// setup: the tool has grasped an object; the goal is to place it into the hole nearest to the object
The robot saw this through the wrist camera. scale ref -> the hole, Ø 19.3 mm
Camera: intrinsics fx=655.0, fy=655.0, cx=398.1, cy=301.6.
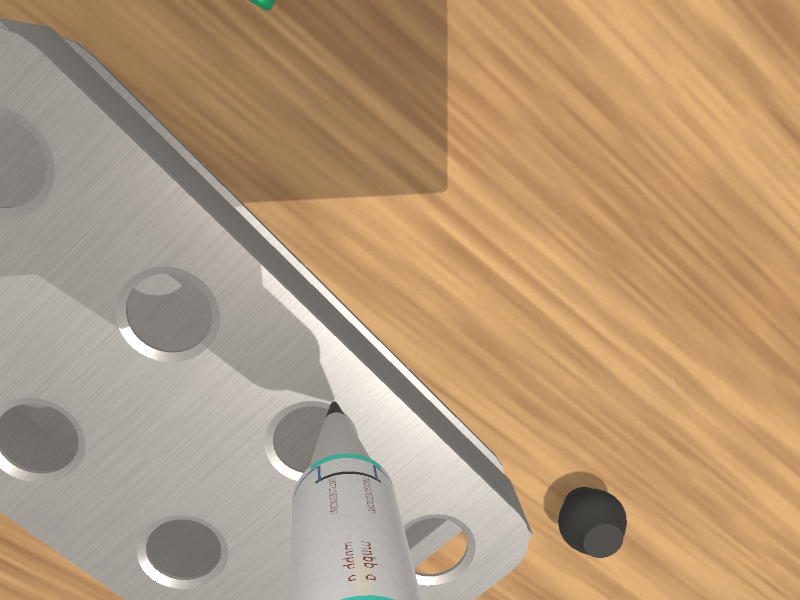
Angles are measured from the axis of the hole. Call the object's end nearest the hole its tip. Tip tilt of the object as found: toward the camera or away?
As found, the tip is tilted 5° away from the camera.

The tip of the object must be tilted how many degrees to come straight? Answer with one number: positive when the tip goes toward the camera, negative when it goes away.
+5°

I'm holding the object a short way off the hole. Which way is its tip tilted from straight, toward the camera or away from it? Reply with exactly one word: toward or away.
away

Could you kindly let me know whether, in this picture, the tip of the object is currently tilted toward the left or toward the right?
The tip is tilted toward the left.

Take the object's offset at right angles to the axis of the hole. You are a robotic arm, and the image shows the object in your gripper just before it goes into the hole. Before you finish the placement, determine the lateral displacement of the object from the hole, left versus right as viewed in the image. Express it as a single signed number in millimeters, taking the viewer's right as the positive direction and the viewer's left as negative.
+5 mm

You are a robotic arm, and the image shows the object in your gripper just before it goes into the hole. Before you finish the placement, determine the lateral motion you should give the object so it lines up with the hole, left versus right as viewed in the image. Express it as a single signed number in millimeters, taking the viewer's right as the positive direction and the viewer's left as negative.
-5 mm

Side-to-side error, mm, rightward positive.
5 mm

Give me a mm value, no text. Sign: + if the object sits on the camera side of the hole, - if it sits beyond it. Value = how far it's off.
12

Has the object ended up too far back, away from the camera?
No
